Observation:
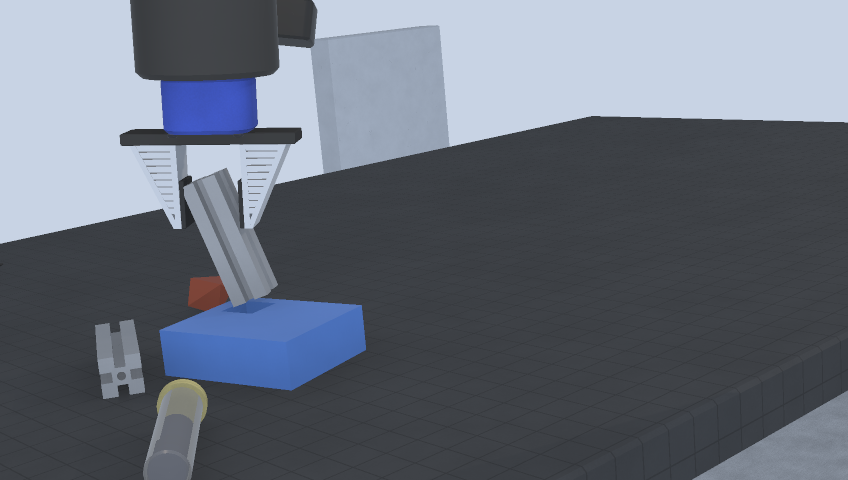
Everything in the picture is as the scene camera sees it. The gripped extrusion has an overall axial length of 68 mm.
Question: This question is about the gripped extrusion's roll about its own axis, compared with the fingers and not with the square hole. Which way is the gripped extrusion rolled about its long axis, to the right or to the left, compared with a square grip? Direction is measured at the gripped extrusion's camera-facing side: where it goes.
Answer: Left

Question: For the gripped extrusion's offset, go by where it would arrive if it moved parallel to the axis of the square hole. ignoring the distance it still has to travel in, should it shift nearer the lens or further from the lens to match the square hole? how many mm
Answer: nearer the lens, 5.4 mm

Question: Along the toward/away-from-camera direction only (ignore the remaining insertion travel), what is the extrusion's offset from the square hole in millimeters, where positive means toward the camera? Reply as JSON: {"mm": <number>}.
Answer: {"mm": -5.4}

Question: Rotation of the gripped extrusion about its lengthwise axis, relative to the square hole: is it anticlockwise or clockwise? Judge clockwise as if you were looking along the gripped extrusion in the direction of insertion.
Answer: Anticlockwise

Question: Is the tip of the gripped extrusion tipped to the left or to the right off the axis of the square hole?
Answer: Right

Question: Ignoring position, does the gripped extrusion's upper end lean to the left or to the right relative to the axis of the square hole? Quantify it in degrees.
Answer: Left, 17 degrees

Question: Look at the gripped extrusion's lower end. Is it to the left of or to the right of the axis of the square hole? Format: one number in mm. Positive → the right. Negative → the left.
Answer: +4.6

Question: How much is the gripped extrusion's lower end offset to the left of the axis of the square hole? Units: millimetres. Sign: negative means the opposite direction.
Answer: -4.6

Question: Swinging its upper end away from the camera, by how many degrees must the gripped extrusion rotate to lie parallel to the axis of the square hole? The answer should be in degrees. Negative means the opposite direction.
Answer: -5

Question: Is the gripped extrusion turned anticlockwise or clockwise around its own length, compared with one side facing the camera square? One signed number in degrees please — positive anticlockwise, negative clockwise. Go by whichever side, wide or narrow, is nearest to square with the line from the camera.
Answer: -23
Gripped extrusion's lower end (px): (256, 295)
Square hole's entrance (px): (248, 307)
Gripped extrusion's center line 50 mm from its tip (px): (217, 209)
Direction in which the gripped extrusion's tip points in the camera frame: [0.38, 0.91, 0.16]
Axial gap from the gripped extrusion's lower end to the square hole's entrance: 4.3 mm
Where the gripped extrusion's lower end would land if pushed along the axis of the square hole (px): (257, 303)
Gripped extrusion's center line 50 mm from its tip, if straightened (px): (245, 203)
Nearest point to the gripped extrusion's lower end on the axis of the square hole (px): (247, 299)
